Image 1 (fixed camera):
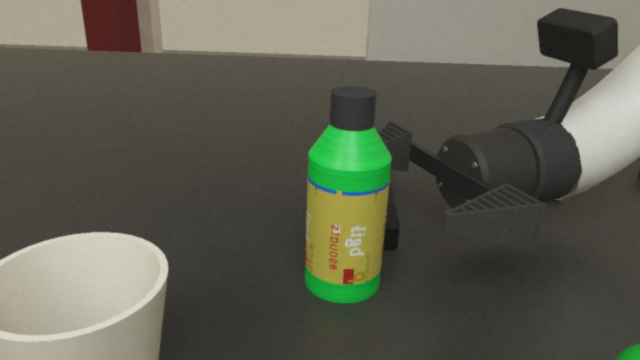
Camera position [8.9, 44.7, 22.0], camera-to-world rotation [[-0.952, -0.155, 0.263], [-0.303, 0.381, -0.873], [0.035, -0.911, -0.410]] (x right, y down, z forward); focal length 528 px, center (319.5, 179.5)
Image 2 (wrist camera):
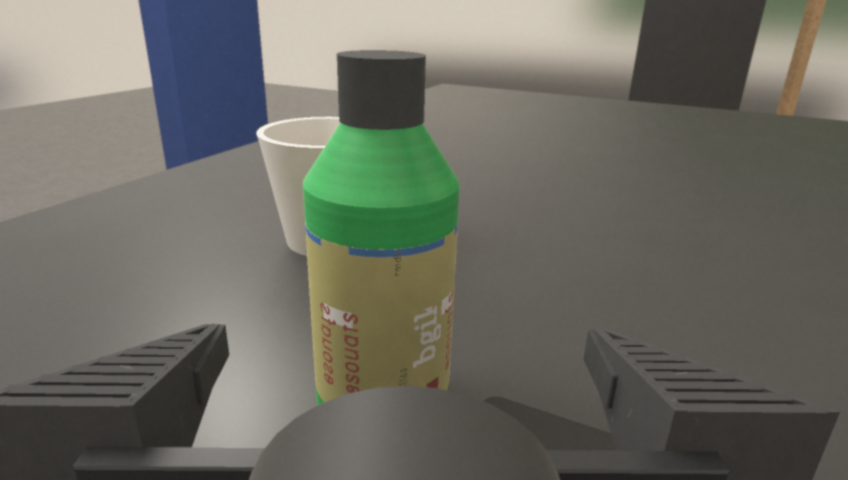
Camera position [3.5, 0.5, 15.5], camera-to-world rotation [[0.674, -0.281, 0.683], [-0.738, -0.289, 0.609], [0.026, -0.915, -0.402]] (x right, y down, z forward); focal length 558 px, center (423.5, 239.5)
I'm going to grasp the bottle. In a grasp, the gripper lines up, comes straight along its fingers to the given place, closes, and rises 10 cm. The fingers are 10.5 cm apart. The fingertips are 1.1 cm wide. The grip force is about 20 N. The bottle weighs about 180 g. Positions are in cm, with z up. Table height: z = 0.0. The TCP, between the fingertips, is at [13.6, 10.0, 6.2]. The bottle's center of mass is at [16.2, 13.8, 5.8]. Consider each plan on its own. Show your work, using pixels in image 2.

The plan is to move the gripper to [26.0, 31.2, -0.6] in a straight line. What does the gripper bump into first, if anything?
Path of the gripper's tip: [408, 341] to [314, 234]
Height above the table: 6.2 cm to -0.6 cm
After 7.5 cm, the body of the gripper hits the bottle at [382, 375].
Answer: The bottle

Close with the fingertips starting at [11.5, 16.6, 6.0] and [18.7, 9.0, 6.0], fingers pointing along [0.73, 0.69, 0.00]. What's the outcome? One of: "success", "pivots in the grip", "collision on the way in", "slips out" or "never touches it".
Open fingertips: [227, 294] and [531, 298]
Their height above the table: 6.0 cm
Way in: clear.
The fingers overlap it by 1.2 cm from their tips.
They meet a corner or a slope.
That's too steep for friction to hold.
Answer: slips out

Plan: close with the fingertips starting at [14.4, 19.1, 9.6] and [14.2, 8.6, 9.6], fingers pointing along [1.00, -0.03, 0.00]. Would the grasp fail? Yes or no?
Open fingertips: [252, 160] and [464, 244]
Their height above the table: 9.6 cm
Way in: clear.
The fingers overlap it by 0.8 cm from their tips.
They meet a corner or a slope.
That's too steep for friction to hold.
Answer: Yes
